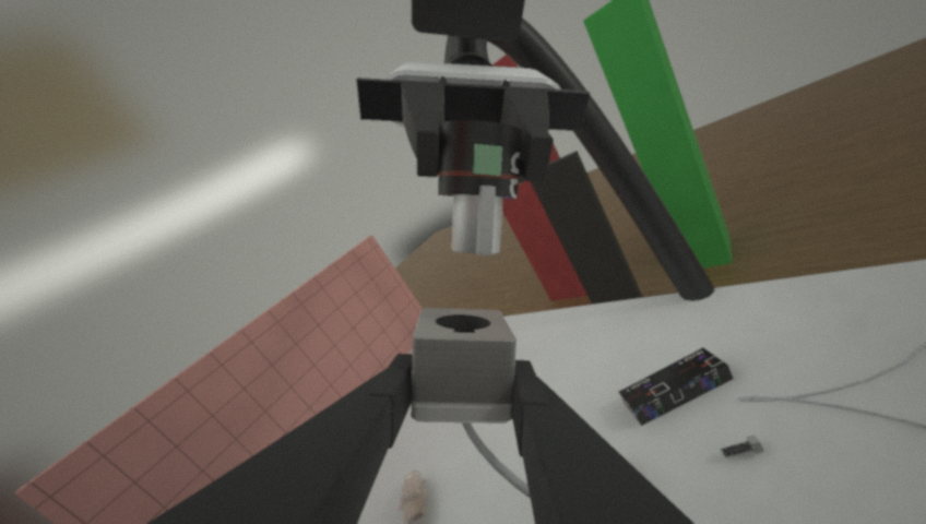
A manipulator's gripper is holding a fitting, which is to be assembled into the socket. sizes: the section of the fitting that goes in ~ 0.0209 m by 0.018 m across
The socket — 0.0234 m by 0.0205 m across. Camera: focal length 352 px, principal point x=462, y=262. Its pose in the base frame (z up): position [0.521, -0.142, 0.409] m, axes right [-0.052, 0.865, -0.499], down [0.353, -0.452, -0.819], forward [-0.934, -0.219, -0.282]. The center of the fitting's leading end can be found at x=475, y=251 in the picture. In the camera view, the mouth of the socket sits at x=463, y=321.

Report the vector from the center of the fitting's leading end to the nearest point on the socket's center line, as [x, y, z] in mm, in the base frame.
[5.0, -2.3, 2.9]
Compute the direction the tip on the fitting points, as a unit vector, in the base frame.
[0.23, -0.51, -0.83]
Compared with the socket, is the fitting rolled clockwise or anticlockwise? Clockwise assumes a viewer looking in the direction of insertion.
Anticlockwise
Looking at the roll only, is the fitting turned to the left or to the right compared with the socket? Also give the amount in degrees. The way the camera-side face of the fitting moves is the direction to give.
Right, 12°
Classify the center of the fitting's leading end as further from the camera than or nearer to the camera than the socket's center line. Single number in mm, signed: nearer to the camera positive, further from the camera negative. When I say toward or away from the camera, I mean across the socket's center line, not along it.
-5.1
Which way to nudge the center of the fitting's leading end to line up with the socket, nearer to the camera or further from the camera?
Nearer
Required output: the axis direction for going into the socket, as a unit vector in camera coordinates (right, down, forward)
[-0.04, 0.99, 0.11]
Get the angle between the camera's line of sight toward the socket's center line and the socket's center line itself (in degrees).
74°
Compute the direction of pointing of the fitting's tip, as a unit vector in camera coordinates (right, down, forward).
[-0.04, 0.99, 0.13]
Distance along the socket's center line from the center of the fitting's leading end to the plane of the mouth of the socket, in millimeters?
25.7 mm
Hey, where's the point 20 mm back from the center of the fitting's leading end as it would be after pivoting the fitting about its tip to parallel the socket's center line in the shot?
x=478, y=196
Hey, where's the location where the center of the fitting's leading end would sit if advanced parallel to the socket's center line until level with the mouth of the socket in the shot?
x=472, y=318
